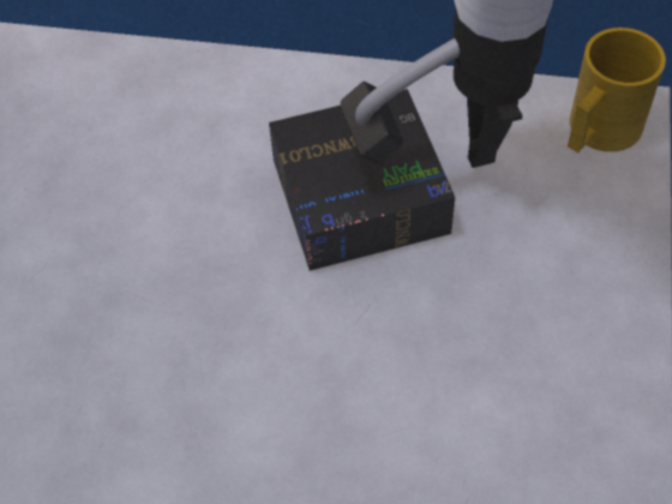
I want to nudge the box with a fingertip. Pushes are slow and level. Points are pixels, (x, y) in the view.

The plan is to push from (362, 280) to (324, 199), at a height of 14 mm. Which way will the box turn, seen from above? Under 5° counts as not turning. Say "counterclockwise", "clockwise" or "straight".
clockwise
